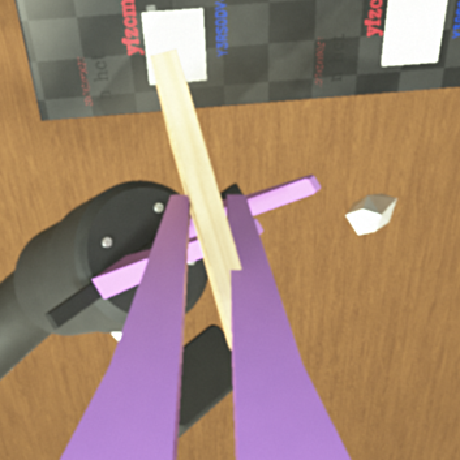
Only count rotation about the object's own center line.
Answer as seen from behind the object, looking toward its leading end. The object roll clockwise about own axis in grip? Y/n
No

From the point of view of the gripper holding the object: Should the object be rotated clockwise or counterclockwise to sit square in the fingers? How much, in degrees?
16° clockwise

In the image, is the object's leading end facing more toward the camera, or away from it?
Away

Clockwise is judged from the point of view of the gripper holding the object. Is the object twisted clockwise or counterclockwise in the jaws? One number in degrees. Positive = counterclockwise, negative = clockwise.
16
